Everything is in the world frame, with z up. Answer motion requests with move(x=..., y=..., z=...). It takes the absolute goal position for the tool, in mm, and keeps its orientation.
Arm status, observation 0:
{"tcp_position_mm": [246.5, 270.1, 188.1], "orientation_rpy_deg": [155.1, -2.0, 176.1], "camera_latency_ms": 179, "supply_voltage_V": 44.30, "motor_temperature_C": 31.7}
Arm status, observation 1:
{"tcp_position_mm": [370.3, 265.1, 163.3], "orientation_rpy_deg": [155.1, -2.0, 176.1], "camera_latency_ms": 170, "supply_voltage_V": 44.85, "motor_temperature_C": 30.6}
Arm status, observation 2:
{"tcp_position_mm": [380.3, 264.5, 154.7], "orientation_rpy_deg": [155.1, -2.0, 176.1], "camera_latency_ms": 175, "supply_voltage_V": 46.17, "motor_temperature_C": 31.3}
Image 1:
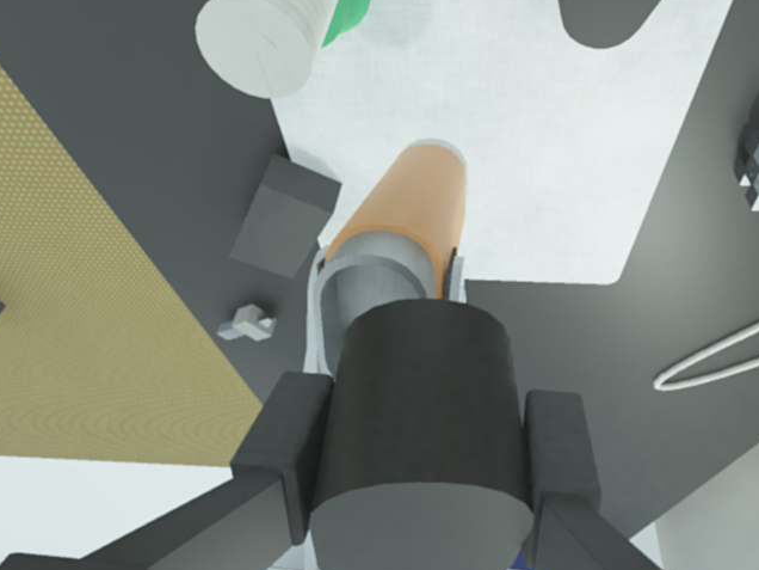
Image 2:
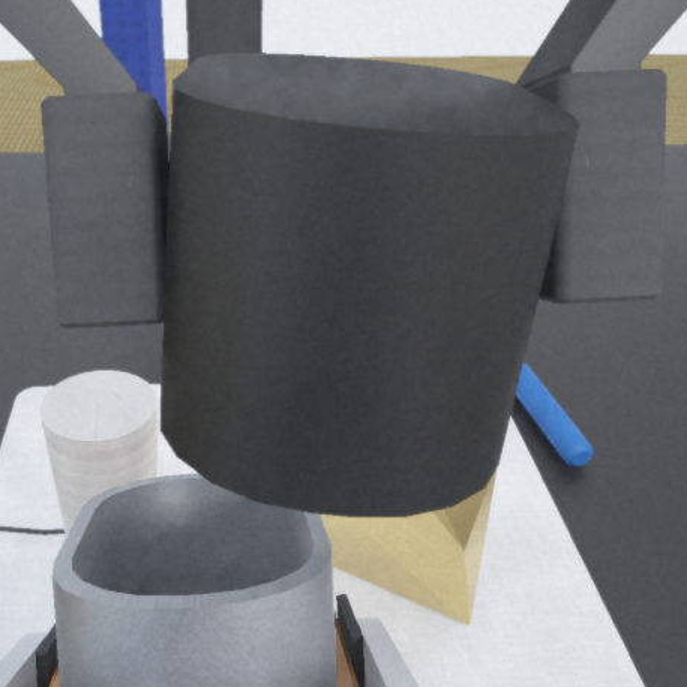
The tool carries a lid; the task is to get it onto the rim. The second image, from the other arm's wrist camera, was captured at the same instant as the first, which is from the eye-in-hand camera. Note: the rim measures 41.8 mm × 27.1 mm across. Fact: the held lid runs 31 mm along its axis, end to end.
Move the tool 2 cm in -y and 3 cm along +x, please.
move(x=410.3, y=244.5, z=154.7)
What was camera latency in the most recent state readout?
175 ms
